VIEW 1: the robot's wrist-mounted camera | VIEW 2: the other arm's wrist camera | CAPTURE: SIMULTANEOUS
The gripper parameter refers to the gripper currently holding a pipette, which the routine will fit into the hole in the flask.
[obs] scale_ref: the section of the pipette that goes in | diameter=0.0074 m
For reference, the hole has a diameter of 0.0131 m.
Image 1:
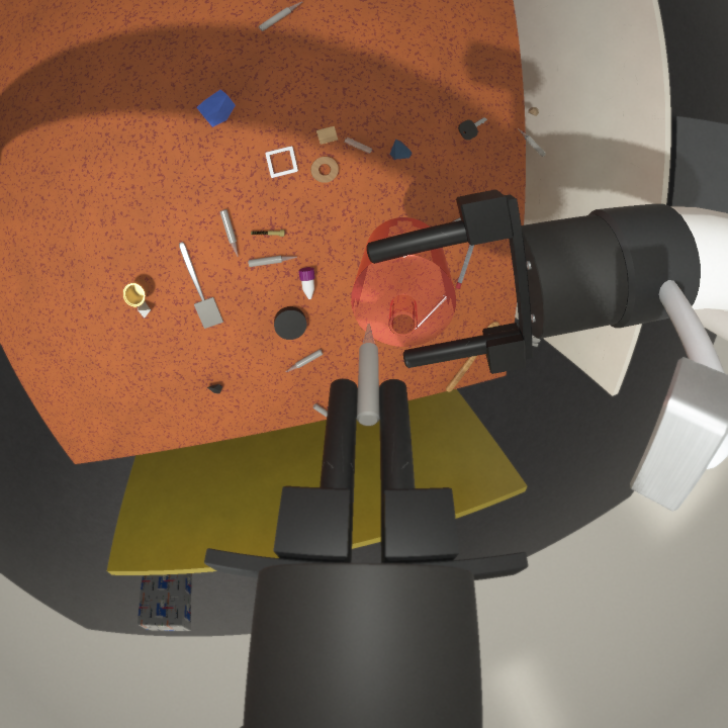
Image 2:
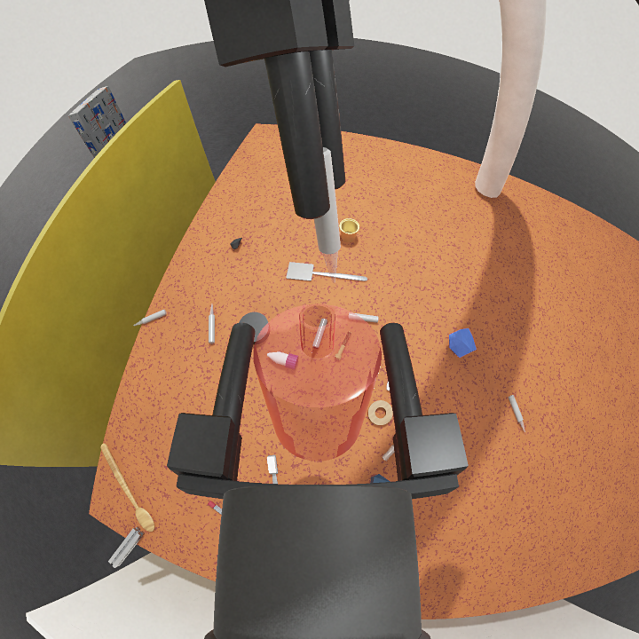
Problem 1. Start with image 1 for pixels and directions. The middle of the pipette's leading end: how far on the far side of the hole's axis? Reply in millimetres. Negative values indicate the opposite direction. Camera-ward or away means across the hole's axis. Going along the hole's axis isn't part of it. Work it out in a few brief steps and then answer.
Image 1: tip at (368, 324), hole at (403, 324)
Image 2: tip at (333, 282), hole at (317, 315)
Let g be the gap along the axis, d the offset away from image 1's camera, and s the offset to the right in image 1
s ≈ -18.9 mm
In image 1 it looks 0.4 mm out along the axis: 0.53 g + 0.85 d + 0.08 s = 0.4
In image 2 it looks 7.9 mm across the axis (right is positive): -0.93 d - 0.37 s = 7.9
Solving: g = 5.2 mm, d = -1.0 mm
Answer: -1.0
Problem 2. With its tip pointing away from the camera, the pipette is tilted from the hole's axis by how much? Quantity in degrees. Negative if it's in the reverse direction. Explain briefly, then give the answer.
Tip at (368, 324)
50 mm back along its center line: (368, 394)
If it were straight, that would be at (357, 385)
The difference has a component of 7.9 px away from the camera
At about 1.67 px/mm, that's 7.9 / 1.67 = 4.7 mm
Its tail end leans asin(4.7 / 50) = 5° that way, so its tip points towards the camera
Answer: -5
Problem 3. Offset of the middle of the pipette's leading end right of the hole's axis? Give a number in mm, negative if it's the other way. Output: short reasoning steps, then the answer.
Tip at (368, 324), hole at (403, 324)
Gap along the axis ≈ 5.2 mm
Pushed straight in, it lands at (369, 319)
Its miss has a component of 33.8 px left
Scale that way ≈ 1.79 px/mm
Offset = 33.8 / 1.79 = 18.9 mm
Answer: -18.9
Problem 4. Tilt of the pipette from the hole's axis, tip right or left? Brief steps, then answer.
Tip at (368, 324)
50 mm back along its center line: (368, 394)
If it were straight, that would be at (357, 385)
The difference has a component of 11.1 px right
At about 2.29 px/mm, that's 11.1 / 2.29 = 4.8 mm
Its tail end leans asin(4.8 / 50) = 6° that way, so its tip points left
Answer: Left
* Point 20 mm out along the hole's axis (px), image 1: (402, 345)
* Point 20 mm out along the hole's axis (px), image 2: (317, 281)
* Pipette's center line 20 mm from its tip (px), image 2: (329, 248)
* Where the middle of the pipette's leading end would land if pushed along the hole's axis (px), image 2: (333, 290)
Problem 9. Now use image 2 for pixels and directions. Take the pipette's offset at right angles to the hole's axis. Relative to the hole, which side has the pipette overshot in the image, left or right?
Right
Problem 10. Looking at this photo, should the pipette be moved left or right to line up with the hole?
It should be moved left.
